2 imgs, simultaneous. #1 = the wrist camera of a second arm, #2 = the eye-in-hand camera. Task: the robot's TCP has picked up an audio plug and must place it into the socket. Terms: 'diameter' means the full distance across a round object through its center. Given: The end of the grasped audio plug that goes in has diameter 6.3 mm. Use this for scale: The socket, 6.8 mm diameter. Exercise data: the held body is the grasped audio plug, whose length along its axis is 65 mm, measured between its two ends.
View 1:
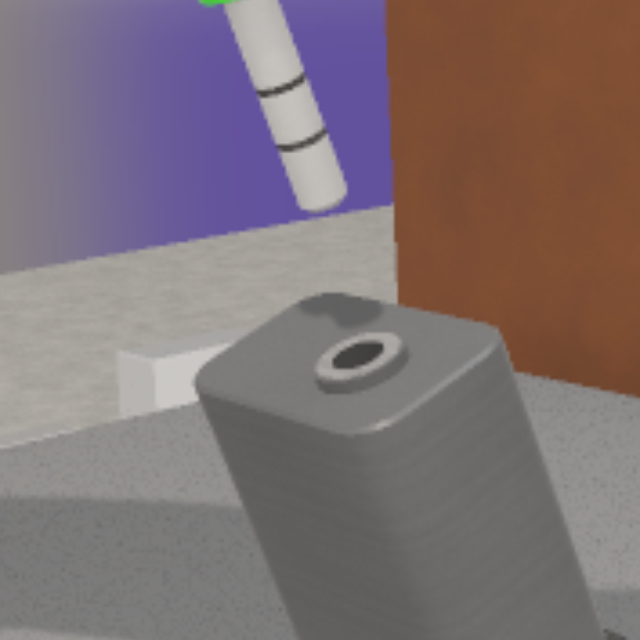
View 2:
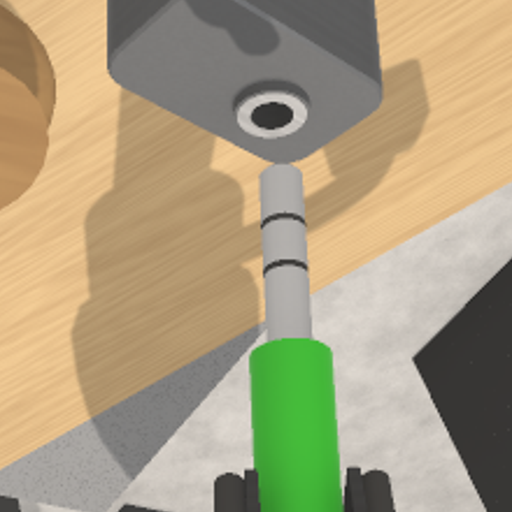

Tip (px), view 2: (280, 171)
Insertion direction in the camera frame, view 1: [0.33, 0.88, 0.33]
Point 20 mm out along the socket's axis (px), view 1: (304, 213)
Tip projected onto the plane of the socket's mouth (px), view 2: (275, 76)
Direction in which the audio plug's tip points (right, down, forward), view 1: [0.34, 0.88, 0.34]
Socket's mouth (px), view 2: (272, 115)
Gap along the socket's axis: 17 mm
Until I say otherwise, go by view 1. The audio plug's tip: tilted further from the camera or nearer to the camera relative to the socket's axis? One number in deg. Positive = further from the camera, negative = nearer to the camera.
0.2
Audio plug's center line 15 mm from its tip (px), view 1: (285, 96)
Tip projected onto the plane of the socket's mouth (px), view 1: (369, 320)
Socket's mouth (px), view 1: (358, 355)
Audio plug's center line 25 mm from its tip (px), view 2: (288, 324)
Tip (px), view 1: (325, 203)
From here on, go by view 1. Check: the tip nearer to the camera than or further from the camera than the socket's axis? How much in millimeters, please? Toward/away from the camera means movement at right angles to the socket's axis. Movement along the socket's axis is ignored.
Further, 9 mm
